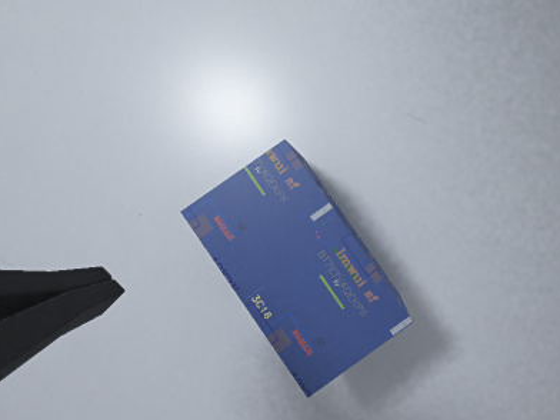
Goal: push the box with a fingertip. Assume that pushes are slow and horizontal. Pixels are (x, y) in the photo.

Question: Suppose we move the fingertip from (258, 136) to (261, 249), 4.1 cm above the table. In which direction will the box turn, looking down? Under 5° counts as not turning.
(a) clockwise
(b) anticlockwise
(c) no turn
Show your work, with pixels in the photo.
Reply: In the photo, it goes mostly down.
The center of mass is at (306, 258).
The push's line passes left of the center of mass.
Pushing down, left of the center of mass, turns it counterclockwise.
Answer: b
